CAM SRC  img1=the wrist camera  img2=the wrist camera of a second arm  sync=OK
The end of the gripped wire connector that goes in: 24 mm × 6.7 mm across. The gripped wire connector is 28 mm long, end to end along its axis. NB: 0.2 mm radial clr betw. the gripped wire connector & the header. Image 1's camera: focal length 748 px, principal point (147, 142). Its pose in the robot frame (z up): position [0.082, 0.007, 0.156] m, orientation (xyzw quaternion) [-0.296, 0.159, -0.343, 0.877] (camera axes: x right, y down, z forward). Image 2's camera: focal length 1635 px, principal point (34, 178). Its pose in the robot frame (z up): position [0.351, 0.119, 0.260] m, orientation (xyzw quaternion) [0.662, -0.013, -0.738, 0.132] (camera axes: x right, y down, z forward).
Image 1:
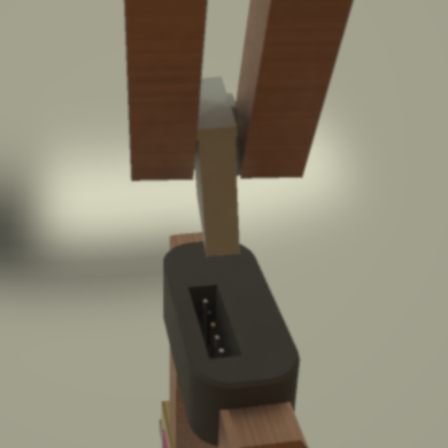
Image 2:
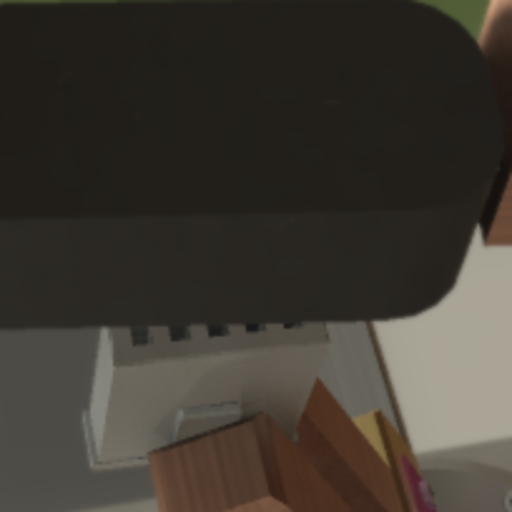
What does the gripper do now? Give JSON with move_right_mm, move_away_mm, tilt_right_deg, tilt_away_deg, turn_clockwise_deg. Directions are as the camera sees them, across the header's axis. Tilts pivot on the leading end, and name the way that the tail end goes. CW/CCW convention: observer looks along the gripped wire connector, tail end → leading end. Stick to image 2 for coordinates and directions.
{"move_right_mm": -0.2, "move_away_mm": 0.0, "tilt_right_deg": 3, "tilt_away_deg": -3, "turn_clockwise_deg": -7}
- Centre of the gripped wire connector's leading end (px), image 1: (216, 223)
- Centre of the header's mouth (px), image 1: (213, 319)
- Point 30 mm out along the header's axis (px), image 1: (217, 206)
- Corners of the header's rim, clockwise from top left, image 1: (187, 287), (216, 284), (242, 355), (209, 359)
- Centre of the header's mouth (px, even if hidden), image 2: (237, 186)
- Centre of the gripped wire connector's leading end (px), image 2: (217, 326)
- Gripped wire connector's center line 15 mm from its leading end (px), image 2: (201, 386)
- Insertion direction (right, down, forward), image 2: [-0.01, -0.60, -0.80]
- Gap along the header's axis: 2.58 cm
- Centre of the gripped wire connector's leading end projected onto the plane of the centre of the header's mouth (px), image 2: (238, 186)
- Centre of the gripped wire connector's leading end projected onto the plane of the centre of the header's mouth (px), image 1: (213, 319)
